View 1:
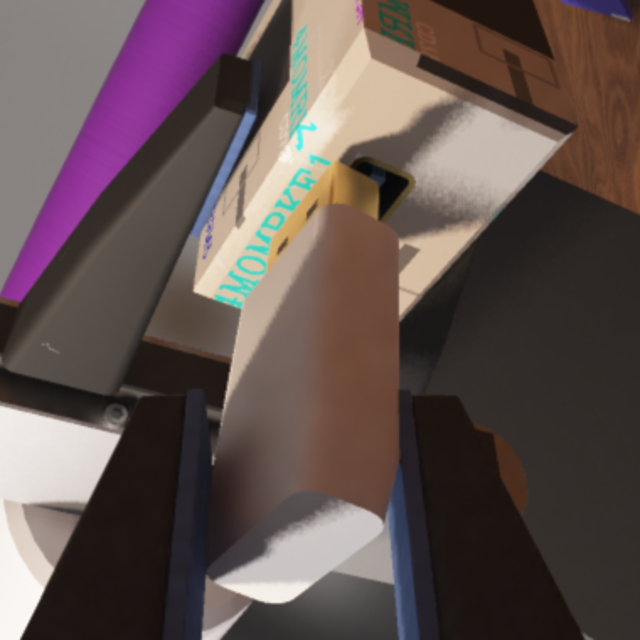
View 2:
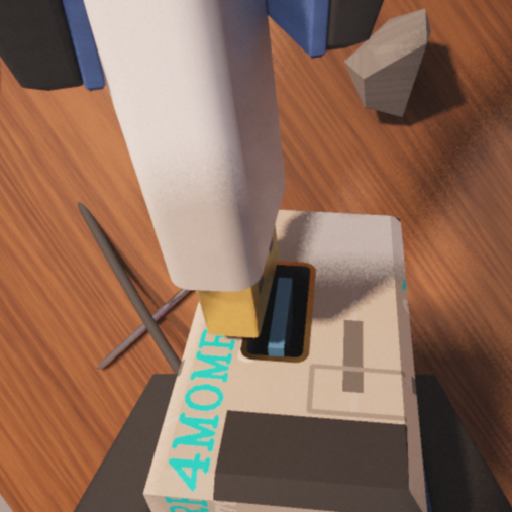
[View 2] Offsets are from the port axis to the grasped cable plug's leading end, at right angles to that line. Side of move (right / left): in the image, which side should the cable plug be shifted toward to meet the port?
Right
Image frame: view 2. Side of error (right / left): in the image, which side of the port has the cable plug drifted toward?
Left
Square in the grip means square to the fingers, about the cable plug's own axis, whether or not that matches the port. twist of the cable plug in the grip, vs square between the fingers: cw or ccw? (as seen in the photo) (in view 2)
cw
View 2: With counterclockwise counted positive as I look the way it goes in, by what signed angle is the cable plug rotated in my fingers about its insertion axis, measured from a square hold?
-30°
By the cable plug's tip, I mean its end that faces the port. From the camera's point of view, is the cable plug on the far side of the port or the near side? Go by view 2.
The far side
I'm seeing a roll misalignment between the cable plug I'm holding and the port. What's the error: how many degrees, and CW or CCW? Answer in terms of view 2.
3° CW
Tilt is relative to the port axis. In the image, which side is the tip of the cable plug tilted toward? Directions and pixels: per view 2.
Right
